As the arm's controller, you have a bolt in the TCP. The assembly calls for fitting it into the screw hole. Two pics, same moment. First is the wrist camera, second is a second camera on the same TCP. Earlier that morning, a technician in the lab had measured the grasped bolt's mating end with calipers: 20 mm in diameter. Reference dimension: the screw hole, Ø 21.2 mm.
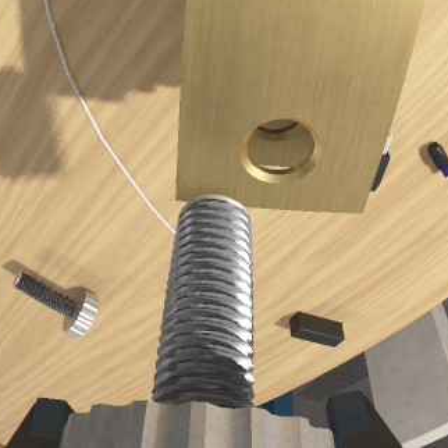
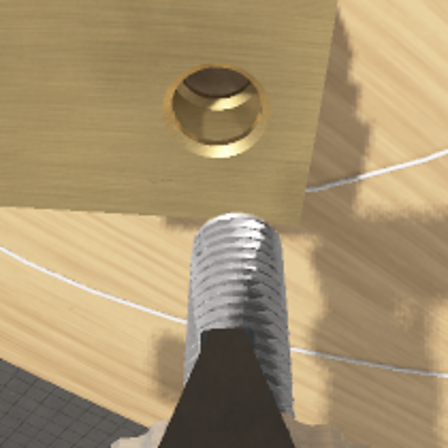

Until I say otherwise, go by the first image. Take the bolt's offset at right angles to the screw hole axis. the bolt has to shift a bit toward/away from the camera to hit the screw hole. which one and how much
toward, 4 mm
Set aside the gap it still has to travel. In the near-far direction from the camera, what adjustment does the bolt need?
Move it nearer the camera.
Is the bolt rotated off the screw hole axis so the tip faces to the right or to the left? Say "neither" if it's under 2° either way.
neither
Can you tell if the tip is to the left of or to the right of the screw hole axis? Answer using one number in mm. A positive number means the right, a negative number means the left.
-19
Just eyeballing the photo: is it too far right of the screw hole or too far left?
It's too far left.
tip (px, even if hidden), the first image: [214, 220]
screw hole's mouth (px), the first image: [280, 151]
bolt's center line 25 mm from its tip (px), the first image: [209, 294]
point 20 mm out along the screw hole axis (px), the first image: [285, 194]
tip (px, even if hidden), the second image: [236, 246]
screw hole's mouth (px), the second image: [216, 111]
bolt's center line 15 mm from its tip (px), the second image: [237, 293]
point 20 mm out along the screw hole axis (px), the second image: [215, 157]
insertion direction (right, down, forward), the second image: [0.03, -0.65, 0.76]
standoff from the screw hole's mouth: 26 mm
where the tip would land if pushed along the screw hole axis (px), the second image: [235, 179]
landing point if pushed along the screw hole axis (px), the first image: [218, 162]
